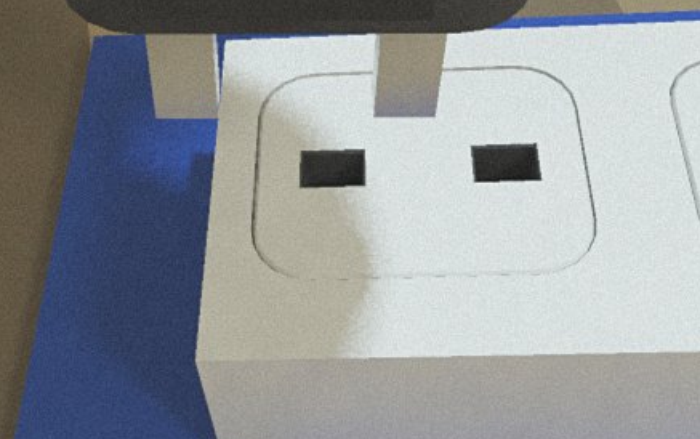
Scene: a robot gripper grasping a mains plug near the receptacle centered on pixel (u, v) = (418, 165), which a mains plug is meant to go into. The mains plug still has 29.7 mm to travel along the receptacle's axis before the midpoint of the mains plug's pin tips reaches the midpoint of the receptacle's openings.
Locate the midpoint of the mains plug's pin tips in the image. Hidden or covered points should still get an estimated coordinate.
x=295, y=106

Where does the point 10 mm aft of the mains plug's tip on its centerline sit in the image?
x=296, y=41

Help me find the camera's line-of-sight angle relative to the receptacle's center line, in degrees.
39°

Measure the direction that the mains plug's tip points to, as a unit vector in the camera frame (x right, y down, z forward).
[0.00, 0.65, 0.76]

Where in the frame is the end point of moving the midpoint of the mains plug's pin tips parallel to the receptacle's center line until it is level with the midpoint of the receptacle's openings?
x=317, y=270

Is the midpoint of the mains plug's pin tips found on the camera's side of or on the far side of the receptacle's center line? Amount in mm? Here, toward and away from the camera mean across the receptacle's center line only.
Camera's side, 15 mm

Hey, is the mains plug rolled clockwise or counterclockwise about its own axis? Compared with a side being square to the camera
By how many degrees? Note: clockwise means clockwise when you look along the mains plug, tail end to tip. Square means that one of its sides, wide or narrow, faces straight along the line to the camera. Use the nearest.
Counterclockwise, 1°

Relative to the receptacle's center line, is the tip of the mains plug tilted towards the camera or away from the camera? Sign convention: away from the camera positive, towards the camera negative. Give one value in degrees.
3

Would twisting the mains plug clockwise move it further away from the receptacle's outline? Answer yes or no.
No

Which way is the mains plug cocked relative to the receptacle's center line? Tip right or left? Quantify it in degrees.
Left, 5°
